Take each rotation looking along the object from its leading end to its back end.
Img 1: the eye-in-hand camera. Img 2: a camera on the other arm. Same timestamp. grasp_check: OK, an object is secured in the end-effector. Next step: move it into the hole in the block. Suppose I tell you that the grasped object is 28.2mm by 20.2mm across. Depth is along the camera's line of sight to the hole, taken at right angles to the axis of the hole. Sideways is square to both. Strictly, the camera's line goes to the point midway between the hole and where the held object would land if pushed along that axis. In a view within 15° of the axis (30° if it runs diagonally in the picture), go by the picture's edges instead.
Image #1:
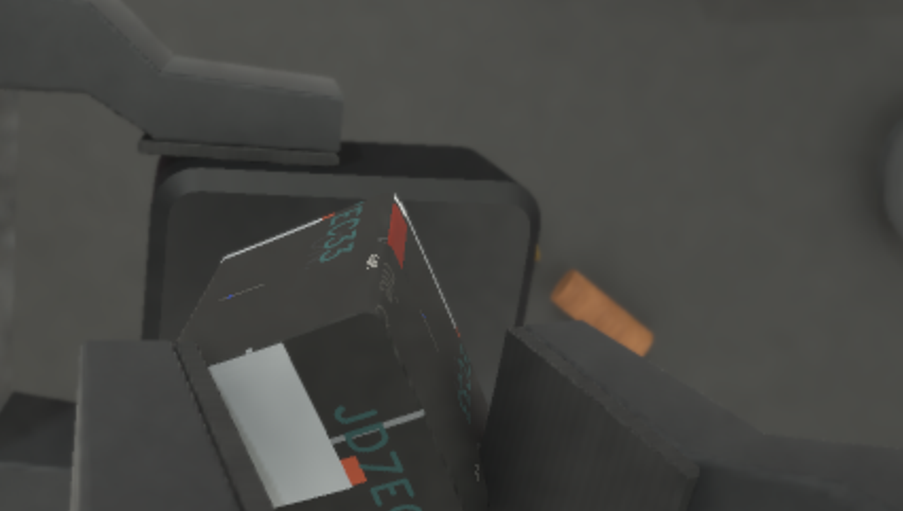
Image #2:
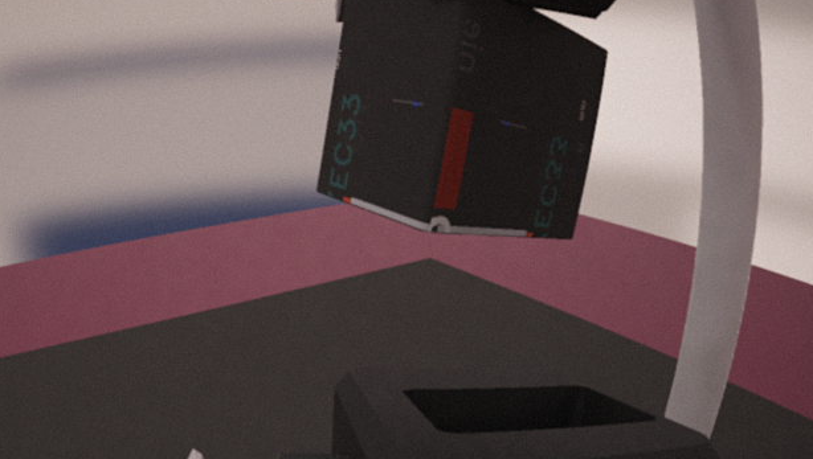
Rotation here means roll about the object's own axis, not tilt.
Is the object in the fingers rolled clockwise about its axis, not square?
yes
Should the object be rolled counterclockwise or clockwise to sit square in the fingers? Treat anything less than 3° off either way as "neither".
counterclockwise
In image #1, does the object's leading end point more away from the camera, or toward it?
away
